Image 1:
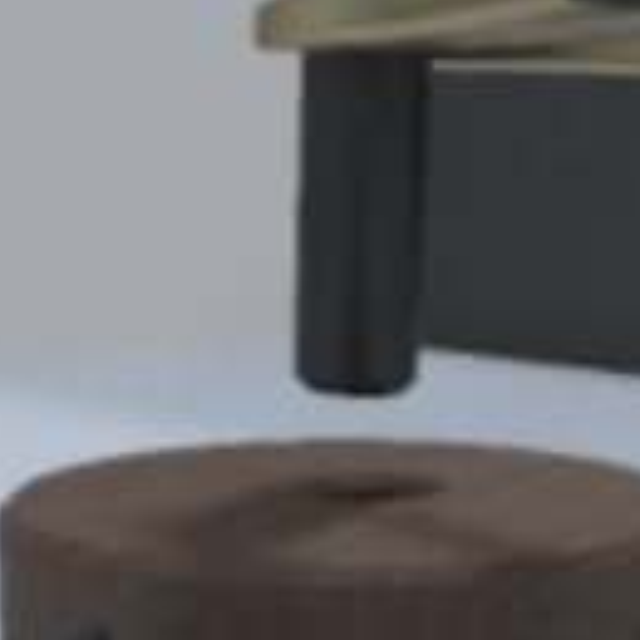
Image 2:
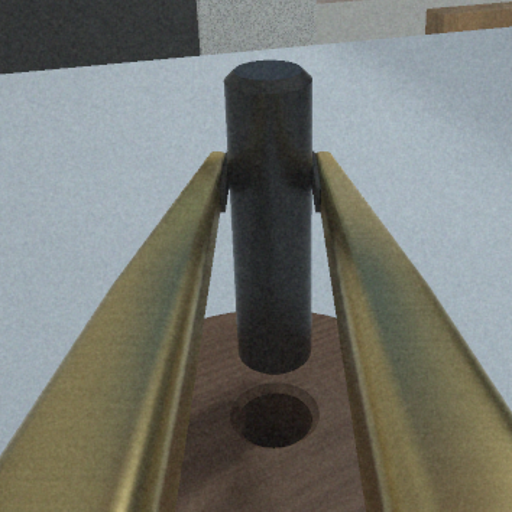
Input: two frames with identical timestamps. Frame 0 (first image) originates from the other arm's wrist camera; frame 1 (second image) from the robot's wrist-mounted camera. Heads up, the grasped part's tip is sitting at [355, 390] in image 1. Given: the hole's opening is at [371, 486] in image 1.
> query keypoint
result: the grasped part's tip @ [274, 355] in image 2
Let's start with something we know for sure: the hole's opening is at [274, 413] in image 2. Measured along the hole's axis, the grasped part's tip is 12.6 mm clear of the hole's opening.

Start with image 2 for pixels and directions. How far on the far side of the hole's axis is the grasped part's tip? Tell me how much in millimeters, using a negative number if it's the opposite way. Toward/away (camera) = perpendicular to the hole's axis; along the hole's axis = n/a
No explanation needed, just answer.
+5.9
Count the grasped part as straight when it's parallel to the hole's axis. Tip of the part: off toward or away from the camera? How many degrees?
Away, 2.1°
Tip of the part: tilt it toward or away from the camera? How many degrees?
Toward, 2.1°
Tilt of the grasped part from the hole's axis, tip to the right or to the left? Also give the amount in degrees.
Left, 0.9 deg
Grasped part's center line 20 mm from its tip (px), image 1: [360, 246]
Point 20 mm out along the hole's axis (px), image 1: [372, 342]
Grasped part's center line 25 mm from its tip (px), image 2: [272, 268]
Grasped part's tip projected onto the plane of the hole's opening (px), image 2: [276, 396]
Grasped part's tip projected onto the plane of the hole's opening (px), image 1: [354, 479]
